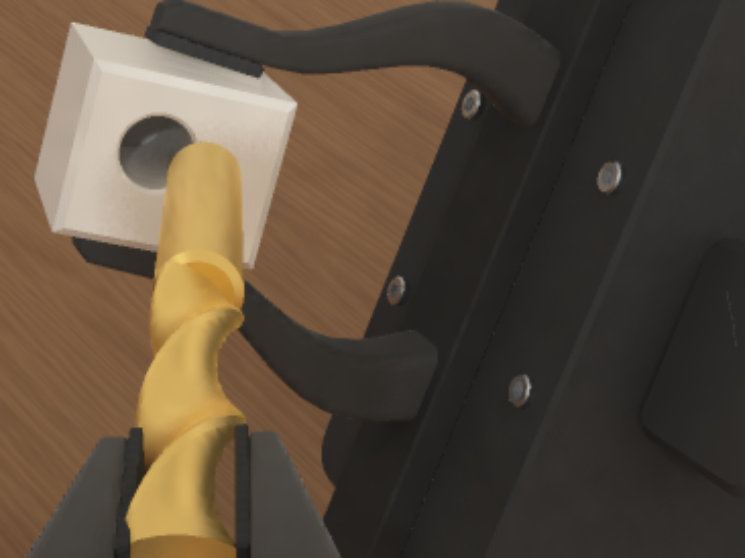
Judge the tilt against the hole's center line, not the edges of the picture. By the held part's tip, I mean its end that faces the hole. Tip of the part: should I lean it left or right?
Left.

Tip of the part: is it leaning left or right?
Right.

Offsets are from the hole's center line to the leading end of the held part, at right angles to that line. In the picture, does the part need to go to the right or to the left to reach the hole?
It needs to go to the left.
